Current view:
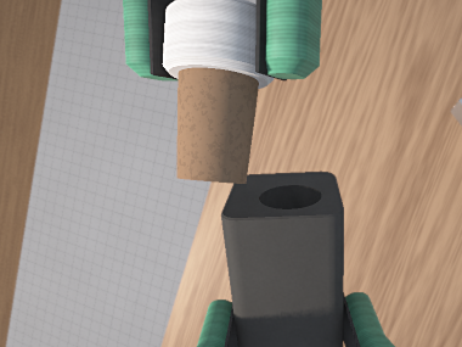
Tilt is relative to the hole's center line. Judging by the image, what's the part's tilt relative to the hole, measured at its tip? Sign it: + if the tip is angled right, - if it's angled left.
-9.6°

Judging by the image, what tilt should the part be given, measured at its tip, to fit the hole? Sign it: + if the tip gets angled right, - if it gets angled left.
9.6°

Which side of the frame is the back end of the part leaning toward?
Right

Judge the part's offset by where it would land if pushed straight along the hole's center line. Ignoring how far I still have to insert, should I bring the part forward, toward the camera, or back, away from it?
I should bring it back.

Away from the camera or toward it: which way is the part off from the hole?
toward

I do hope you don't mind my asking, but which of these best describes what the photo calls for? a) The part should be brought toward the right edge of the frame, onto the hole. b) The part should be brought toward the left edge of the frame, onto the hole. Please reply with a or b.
a

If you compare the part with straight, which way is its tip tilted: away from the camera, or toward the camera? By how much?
Toward the camera, 18.9 degrees

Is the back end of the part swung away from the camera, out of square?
Yes

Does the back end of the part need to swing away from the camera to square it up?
No
